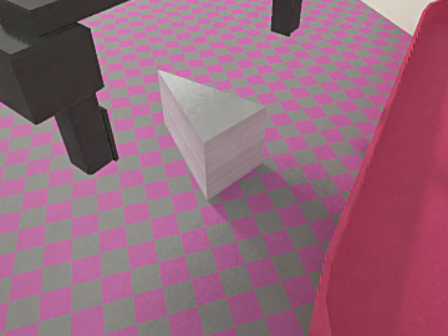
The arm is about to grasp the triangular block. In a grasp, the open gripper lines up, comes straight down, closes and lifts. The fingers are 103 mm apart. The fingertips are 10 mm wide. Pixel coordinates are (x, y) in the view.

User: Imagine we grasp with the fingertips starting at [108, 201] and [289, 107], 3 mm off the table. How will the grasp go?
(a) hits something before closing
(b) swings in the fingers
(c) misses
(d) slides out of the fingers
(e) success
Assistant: e
